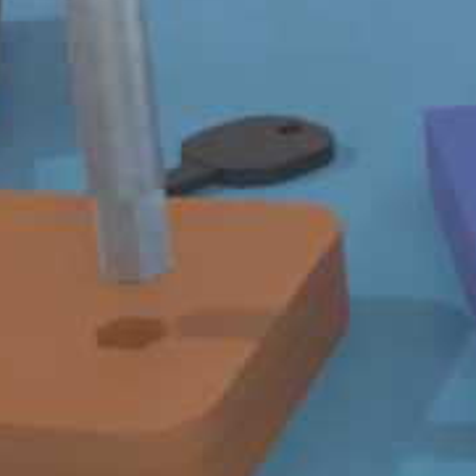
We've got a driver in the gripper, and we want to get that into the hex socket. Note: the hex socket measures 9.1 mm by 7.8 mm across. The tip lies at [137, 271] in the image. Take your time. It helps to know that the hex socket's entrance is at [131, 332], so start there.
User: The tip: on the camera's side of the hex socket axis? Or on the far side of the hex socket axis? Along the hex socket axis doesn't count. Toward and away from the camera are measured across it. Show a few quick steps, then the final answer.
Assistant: Tip at [137, 271], hex socket at [131, 332]
Gap along the axis ≈ 6.1 mm
Pushed straight in, it lands at [143, 322]
Its miss has a component of 8.8 px away from the camera
Scale that way ≈ 3.83 px/mm
Offset = 8.8 / 3.83 = 2.3 mm
=> Far side
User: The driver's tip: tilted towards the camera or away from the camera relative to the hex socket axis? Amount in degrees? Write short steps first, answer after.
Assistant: If it were straight, the driver would be seen about 67° from end-on
It's seen about 67° from end-on
Its rear end leans 67 - 67 = 0°
=> 0°
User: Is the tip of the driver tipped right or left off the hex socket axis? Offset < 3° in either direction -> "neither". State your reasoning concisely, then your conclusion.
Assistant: Tip at [137, 271]
20 mm back along its center line: [115, 96]
If it were straight, that would be at [115, 96]
The difference has a component of 0.0 px left
At about 9.59 px/mm, that's 0.0 / 9.59 = 0.0 mm
Its rear end leans asin(0.0 / 20) = 0° that way
=> neither
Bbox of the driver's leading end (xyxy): [106, 259, 167, 284]
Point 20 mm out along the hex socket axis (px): [109, 160]
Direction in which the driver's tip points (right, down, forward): [0.10, 0.92, 0.38]
